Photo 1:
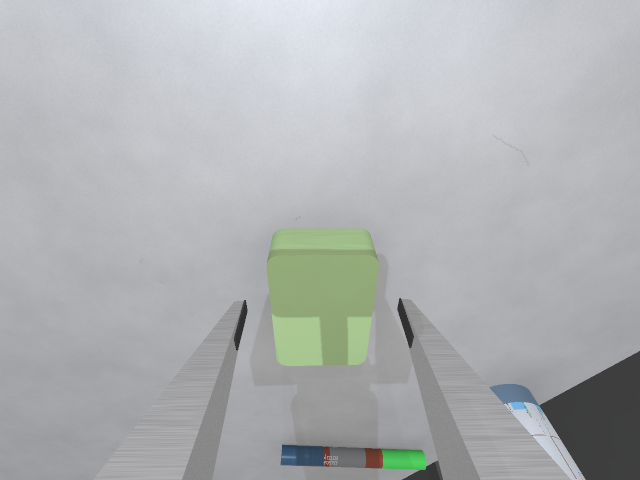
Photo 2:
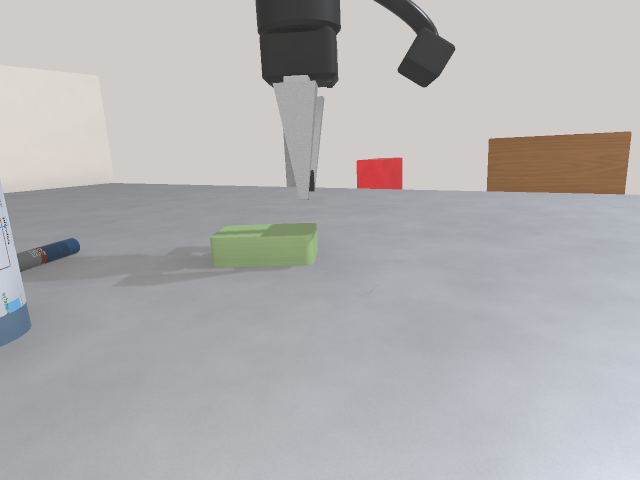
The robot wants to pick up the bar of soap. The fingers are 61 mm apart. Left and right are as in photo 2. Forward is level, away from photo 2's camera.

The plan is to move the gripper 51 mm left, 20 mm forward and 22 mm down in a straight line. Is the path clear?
Yes
